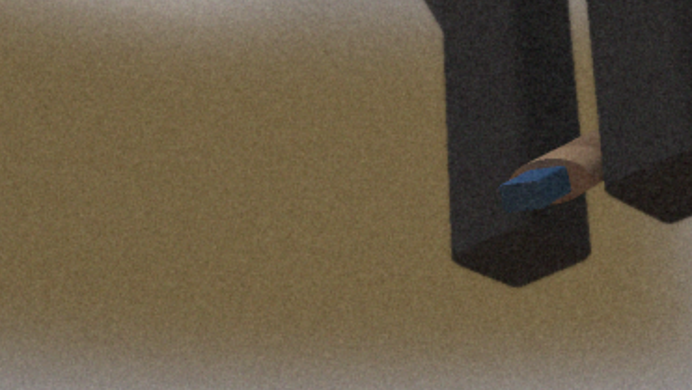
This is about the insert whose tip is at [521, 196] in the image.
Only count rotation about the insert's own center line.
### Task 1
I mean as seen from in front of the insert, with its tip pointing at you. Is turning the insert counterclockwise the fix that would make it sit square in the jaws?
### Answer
Yes

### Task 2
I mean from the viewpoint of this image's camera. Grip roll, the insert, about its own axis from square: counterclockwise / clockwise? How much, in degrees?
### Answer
15° clockwise

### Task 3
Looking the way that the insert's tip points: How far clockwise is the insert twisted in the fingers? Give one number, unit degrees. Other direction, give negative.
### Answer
-15
